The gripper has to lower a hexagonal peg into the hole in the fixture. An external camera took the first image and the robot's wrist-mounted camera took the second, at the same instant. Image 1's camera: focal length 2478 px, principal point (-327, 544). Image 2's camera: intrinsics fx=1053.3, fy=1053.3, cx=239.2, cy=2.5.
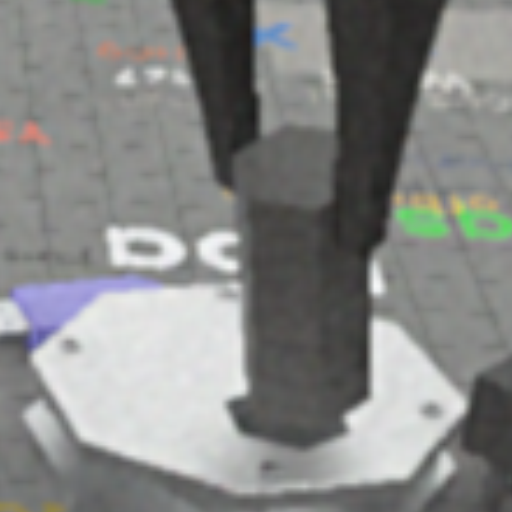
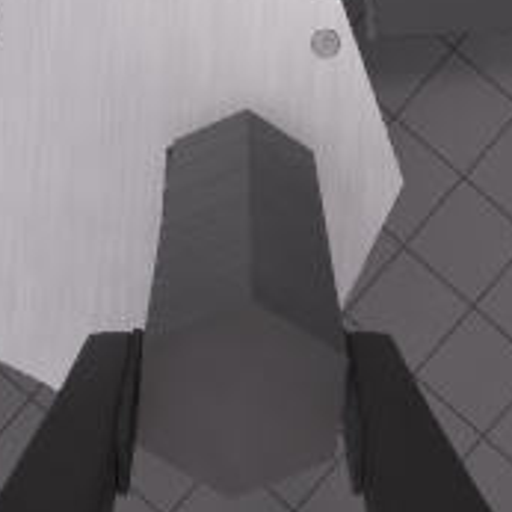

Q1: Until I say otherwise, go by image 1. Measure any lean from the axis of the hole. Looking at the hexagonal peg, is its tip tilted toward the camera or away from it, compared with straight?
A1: away
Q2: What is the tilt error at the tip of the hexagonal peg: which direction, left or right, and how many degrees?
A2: Right, 8°
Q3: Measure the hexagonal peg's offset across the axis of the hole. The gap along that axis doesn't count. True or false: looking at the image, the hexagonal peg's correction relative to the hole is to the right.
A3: False
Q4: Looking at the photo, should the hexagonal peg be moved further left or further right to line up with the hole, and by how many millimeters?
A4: Further left, 3.0 mm
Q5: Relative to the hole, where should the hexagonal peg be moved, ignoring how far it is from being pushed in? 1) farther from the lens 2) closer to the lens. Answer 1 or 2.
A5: 2
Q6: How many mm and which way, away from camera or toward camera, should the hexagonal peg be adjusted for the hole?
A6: 1.1 mm toward the camera.
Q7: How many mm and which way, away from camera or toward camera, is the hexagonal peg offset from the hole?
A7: 1.1 mm away from the camera.
